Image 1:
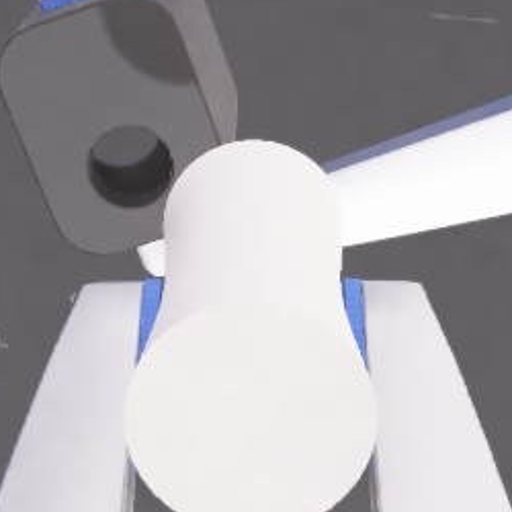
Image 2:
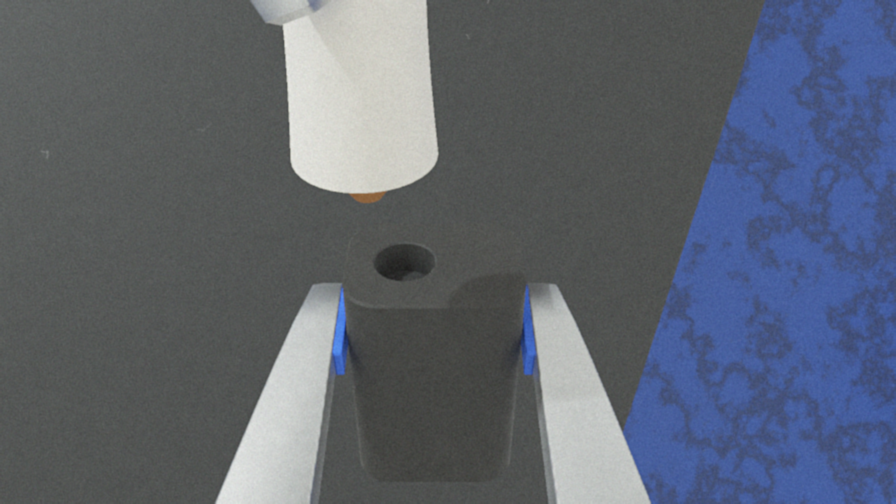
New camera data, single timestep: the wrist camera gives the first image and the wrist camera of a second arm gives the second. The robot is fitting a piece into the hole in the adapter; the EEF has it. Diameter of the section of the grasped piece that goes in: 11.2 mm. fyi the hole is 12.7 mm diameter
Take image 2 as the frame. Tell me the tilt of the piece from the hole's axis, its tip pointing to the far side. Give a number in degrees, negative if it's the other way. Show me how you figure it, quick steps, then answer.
Tip at (367, 195)
20 mm back along its center line: (359, 80)
If it were straight, that would be at (359, 80)
The difference has a component of 0.0 px to the near side
At about 2.83 px/mm, that's 0.0 / 2.83 = 0.0 mm
Its tail end leans asin(0.0 / 20) = 0° that way
Final answer: 0
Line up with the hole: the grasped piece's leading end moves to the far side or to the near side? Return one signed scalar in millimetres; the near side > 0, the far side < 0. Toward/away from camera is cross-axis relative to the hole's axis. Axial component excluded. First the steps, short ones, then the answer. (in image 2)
Image 2: tip at (367, 195), hole at (404, 260)
Image 1: tip at (253, 210), hole at (129, 167)
Let g be the gap along the axis, d the offset away from image 2's camera, and s the offset to the right in image 2
s ≈ -6.1 mm
In image 2 it looks 11.0 mm out along the axis: 0.79 g + 0.61 d + 0.02 s = 11.0
In image 1 it looks 17.2 mm across the axis (right is positive): -0.74 d - 0.68 s = 17.2
Solving: g = 27.7 mm, d = -17.6 mm
Final answer: -17.6
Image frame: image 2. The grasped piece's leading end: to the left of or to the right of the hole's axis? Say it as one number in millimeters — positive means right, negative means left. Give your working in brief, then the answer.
Tip at (367, 195), hole at (404, 260)
Gap along the axis ≈ 27.9 mm
Pushed straight in, it lands at (376, 320)
Its miss has a component of 30.8 px left
Scale that way ≈ 5.08 px/mm
Offset = 30.8 / 5.08 = 6.1 mm
Final answer: -6.1
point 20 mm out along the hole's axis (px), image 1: (117, 205)
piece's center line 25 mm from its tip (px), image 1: (252, 273)
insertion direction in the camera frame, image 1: [-0.02, -0.31, 0.95]
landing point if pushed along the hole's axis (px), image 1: (254, 155)
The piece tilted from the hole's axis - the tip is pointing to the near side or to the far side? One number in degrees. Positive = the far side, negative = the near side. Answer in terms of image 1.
0
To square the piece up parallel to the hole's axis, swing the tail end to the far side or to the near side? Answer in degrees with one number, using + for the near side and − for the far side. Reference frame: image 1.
0
